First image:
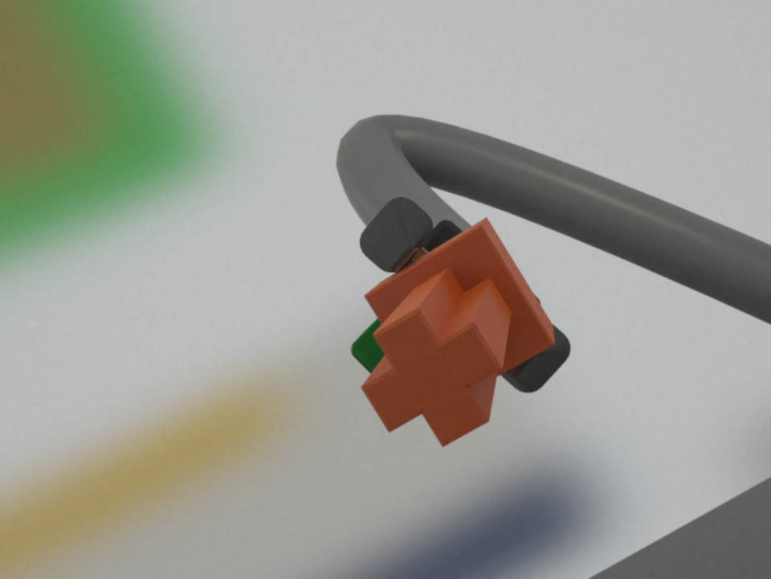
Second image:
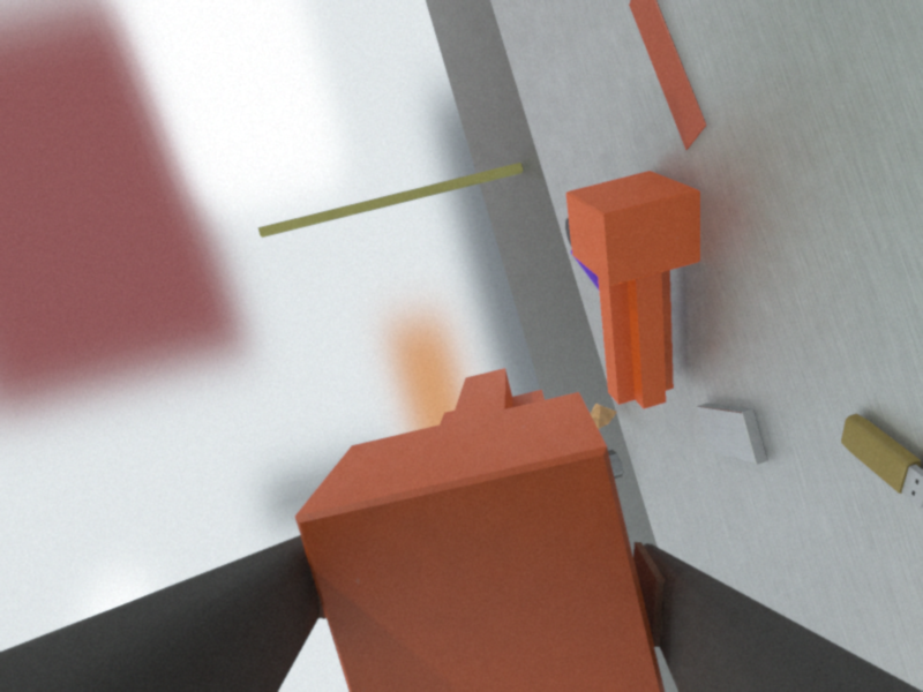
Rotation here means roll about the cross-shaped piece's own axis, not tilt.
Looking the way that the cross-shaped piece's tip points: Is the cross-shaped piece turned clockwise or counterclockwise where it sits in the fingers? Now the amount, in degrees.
Counterclockwise, 17 degrees
